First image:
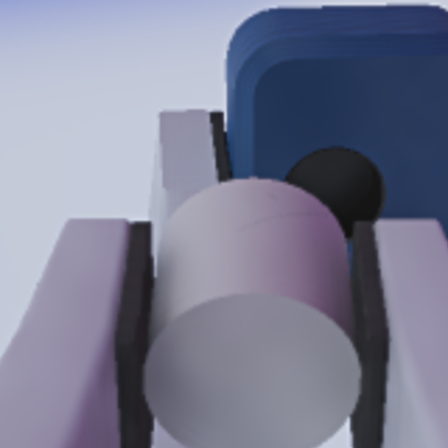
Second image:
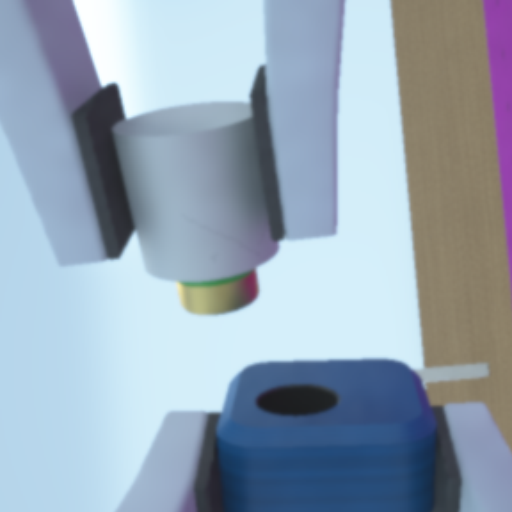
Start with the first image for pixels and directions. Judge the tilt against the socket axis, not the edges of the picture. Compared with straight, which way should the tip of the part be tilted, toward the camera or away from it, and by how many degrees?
Away from the camera, 7°
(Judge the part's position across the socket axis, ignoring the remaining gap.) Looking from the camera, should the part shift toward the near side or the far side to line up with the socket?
Far side
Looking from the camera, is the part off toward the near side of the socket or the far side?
Near side
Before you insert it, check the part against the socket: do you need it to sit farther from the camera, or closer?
Farther
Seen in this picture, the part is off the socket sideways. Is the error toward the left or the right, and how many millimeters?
Toward the left, 10.0 mm
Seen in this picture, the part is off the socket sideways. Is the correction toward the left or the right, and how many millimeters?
Toward the right, 10.0 mm
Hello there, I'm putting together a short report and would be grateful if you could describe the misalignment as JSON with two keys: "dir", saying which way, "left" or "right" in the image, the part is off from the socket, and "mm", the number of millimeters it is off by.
{"dir": "left", "mm": 10.0}
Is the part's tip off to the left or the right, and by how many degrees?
The right, 7°
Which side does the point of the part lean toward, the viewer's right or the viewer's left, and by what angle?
The viewer's right, 7°
